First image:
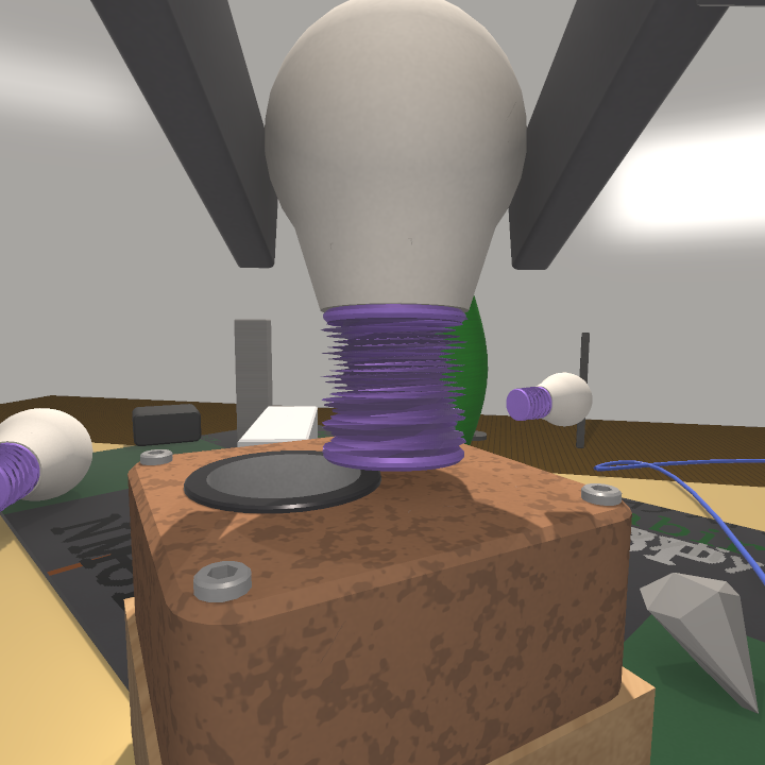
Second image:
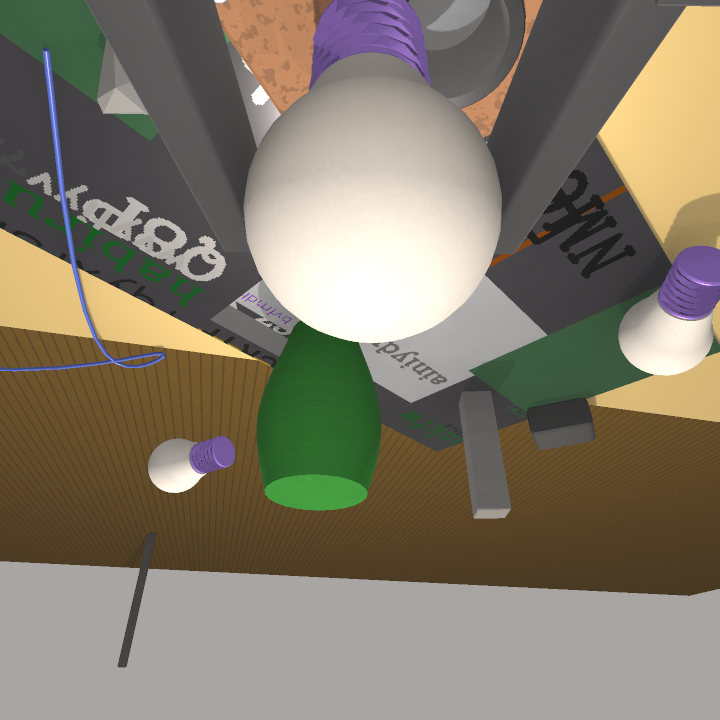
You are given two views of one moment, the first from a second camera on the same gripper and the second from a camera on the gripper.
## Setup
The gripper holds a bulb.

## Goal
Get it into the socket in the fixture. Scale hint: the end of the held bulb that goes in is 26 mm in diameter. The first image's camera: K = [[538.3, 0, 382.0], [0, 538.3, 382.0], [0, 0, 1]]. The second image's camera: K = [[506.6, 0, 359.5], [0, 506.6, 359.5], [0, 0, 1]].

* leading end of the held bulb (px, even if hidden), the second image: (368, 45)
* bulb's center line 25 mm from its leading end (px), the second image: (370, 113)
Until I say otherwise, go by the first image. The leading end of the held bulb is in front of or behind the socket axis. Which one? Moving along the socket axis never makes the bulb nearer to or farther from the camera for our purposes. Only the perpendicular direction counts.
in front
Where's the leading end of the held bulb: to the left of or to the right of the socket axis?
right
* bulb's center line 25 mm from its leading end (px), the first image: (394, 317)
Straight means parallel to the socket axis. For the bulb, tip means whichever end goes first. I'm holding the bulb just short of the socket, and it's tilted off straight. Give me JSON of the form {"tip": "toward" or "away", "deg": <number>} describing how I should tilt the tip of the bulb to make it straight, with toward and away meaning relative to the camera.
{"tip": "away", "deg": 5}
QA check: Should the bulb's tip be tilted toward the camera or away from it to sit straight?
The tip should be tilted 5° away from the camera.
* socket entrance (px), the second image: (450, 42)
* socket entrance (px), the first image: (285, 473)
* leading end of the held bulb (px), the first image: (393, 457)
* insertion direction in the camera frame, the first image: [-0.01, 0.99, 0.12]
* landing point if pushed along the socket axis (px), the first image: (393, 473)
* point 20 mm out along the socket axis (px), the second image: (460, 86)
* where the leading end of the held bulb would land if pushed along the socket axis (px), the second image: (368, 39)
